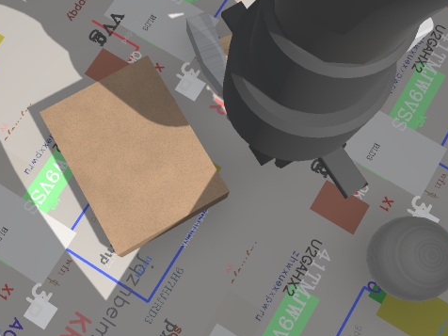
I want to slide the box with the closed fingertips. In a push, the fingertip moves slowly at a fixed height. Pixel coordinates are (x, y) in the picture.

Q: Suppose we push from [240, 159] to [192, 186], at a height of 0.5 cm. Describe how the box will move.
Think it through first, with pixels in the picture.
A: In the picture, it goes mostly left.
The center of mass is at [134, 155].
The push's line passes below the center of mass.
Pushing left, below the center of mass, turns it clockwise.
Answer: It slides, and turns clockwise by about 15° (seen from above).
